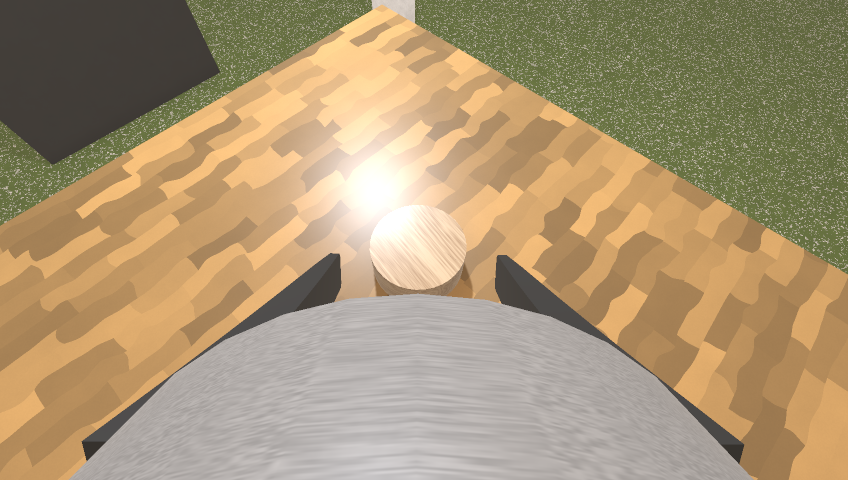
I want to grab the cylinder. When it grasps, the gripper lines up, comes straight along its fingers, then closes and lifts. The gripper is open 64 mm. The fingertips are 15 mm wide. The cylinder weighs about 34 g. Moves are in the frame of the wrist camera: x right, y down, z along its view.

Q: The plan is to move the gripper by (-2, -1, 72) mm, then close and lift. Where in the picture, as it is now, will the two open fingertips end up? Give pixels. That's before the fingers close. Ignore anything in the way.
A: (362, 258) and (470, 260)

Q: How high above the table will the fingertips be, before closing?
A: 16 mm

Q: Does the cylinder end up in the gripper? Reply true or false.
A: true

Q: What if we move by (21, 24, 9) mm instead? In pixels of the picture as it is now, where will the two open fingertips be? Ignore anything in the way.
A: (394, 324) and (541, 325)

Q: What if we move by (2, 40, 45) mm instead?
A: (362, 339) and (484, 340)

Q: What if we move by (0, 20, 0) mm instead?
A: (340, 317) and (495, 318)

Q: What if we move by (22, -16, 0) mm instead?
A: (393, 230) and (548, 232)

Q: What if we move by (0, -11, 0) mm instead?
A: (340, 242) and (495, 244)

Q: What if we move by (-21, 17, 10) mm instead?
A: (297, 307) and (443, 308)

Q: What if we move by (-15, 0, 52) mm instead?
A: (333, 262) and (451, 263)

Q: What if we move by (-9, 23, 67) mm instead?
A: (348, 301) and (459, 302)
